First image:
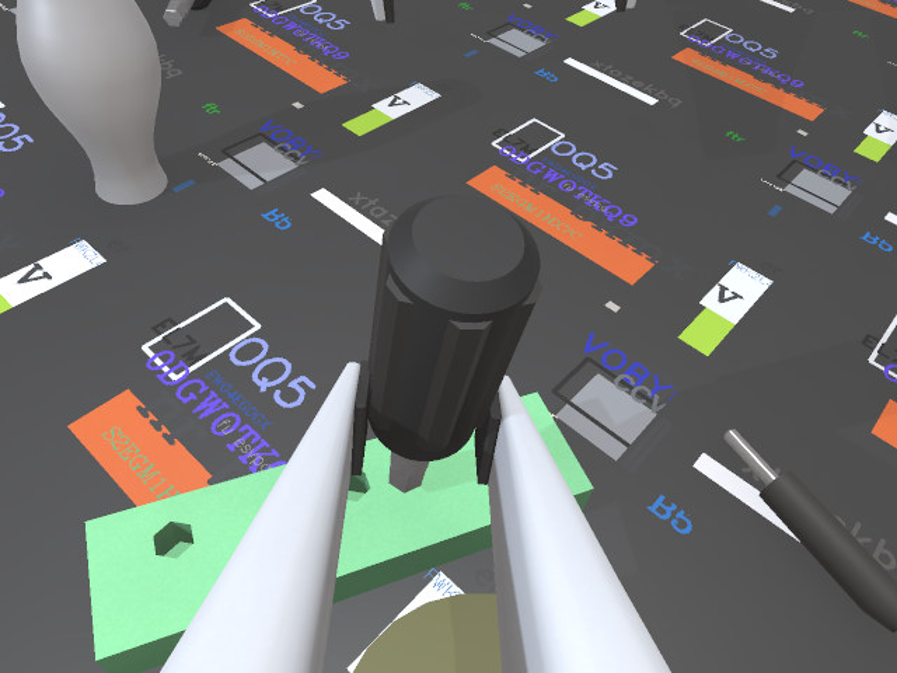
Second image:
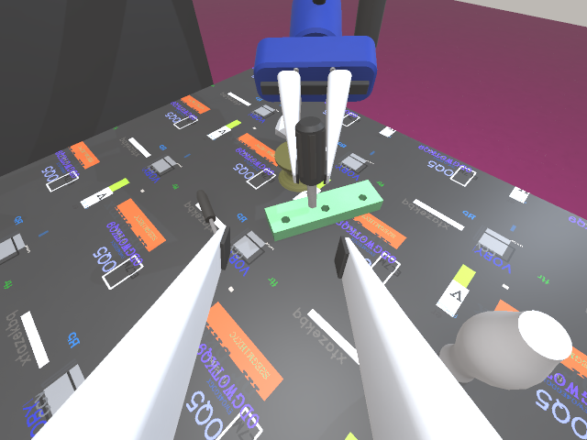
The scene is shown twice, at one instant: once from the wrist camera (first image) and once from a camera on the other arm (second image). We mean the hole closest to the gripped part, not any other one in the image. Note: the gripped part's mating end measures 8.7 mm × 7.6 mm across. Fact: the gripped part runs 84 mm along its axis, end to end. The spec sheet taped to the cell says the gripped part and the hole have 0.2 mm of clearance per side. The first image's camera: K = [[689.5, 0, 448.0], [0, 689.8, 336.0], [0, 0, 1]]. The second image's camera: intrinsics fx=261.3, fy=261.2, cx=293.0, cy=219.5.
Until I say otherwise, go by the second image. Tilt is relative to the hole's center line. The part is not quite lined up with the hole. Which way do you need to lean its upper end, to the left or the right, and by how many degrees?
To the right, 4°
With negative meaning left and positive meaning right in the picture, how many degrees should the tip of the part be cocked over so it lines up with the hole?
-4°
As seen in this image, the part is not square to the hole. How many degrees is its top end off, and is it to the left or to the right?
4 degrees, to the left
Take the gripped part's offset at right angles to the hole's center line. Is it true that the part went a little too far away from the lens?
No
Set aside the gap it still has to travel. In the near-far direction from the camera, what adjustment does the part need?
Move it farther from the camera.
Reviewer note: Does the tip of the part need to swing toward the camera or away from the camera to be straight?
The tip needs to swing 7° away from the camera.
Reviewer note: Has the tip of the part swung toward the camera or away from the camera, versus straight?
The tip has swung 7° toward the camera.
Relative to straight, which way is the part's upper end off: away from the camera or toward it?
Its upper end is off away from the camera.
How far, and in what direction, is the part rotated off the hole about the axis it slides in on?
23 degrees clockwise
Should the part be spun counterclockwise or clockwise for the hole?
Counterclockwise
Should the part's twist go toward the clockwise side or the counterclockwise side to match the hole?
counterclockwise
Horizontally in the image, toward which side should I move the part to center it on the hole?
The right.
